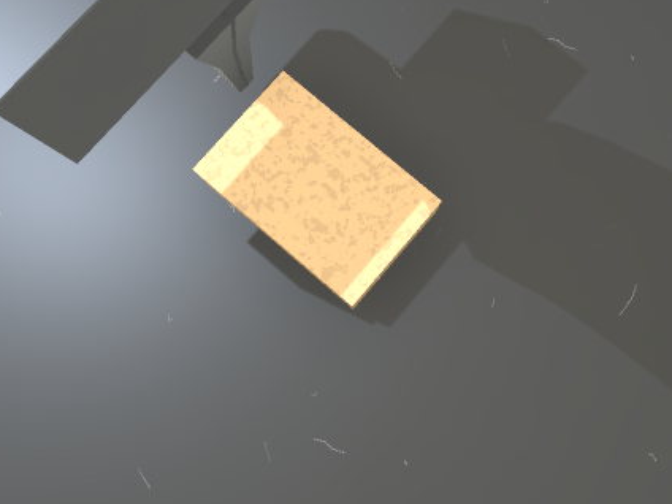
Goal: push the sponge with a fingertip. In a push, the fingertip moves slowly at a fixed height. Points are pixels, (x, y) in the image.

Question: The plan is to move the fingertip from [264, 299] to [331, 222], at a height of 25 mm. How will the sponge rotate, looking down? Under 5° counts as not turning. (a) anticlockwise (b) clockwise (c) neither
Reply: a
